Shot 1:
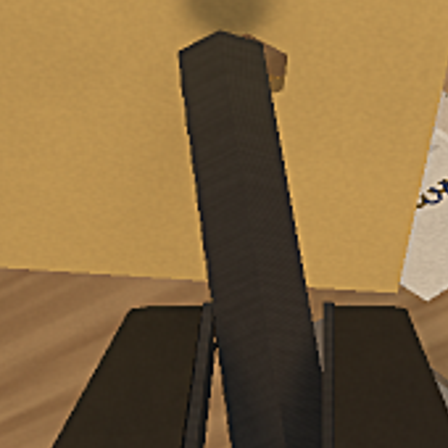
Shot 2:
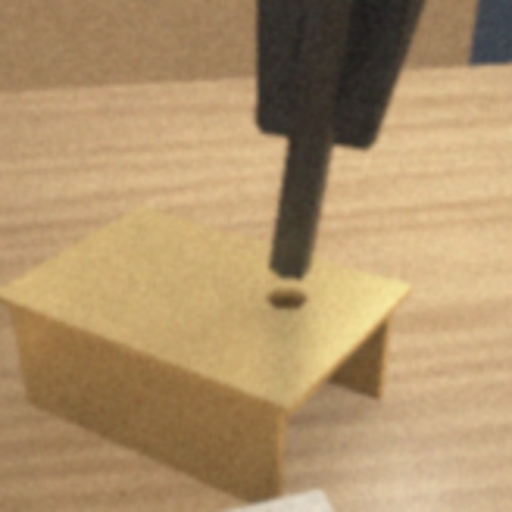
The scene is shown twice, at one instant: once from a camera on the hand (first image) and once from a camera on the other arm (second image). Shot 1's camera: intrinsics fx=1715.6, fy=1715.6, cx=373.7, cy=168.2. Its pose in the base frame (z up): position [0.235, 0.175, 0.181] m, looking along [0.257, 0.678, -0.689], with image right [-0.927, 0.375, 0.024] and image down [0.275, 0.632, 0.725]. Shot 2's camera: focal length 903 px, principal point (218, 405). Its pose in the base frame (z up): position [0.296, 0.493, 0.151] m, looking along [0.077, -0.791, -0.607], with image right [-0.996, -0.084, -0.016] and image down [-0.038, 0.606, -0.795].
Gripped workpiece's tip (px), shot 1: (221, 63)
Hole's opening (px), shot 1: (243, 69)
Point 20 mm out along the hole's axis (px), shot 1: (238, 196)
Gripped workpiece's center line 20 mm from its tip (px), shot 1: (243, 203)
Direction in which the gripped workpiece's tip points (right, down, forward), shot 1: [-0.17, -0.76, 0.62]
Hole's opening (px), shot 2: (287, 298)
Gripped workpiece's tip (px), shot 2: (289, 268)
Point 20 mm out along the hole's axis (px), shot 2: (289, 225)
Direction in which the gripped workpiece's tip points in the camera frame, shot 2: [-0.08, 0.70, 0.71]
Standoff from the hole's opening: 5.1 mm
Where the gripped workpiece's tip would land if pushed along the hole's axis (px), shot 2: (288, 286)
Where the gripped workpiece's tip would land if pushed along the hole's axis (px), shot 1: (222, 32)
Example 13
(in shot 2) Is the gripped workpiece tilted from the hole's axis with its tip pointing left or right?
Left
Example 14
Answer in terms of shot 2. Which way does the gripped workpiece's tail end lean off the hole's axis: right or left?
Right
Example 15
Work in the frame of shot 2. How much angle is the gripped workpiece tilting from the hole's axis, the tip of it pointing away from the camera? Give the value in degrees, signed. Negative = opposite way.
7
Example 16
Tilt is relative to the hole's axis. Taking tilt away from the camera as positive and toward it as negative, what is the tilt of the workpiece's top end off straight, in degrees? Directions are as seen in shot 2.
-7°
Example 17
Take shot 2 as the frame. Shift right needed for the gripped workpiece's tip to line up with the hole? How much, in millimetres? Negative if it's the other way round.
-0.3
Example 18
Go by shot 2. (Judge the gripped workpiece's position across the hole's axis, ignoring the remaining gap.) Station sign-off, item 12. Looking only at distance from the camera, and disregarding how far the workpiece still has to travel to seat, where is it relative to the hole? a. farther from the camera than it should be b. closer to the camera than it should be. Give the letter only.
a
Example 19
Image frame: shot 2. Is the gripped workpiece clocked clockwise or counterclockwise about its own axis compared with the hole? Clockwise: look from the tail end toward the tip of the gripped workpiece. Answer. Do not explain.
Counterclockwise
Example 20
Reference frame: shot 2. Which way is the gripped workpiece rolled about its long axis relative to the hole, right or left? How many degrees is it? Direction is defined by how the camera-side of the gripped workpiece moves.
Right, 6°
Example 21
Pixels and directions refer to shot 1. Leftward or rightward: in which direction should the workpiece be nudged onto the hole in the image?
Rightward
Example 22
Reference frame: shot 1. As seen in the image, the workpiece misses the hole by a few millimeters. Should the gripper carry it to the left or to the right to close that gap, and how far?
To the right, 2.5 mm
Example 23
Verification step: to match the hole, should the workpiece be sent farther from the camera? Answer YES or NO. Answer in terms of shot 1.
YES
